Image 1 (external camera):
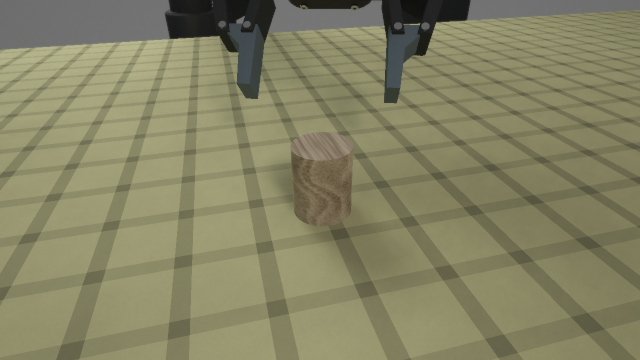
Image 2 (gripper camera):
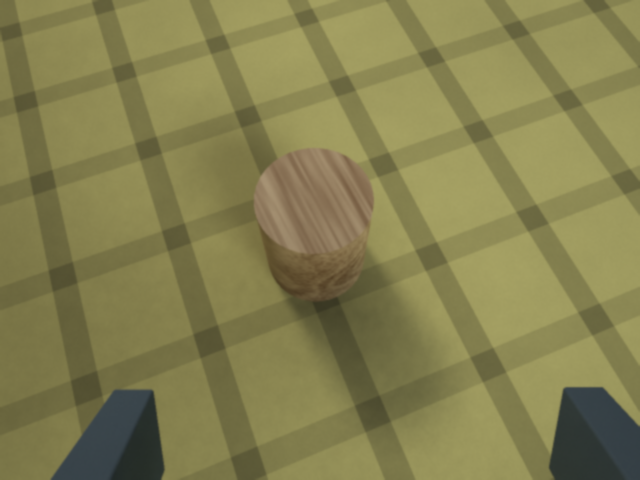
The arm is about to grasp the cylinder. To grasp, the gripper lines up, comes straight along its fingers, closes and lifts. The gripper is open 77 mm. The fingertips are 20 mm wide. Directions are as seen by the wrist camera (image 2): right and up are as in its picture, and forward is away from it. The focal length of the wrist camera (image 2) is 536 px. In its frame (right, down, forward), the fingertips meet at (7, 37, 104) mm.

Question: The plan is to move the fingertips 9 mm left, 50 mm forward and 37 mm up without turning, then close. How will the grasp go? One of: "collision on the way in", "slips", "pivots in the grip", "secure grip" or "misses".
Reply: secure grip

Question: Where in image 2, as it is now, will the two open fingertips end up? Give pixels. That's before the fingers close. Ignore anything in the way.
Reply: (181, 239) and (448, 238)

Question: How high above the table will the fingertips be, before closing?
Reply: 13 mm
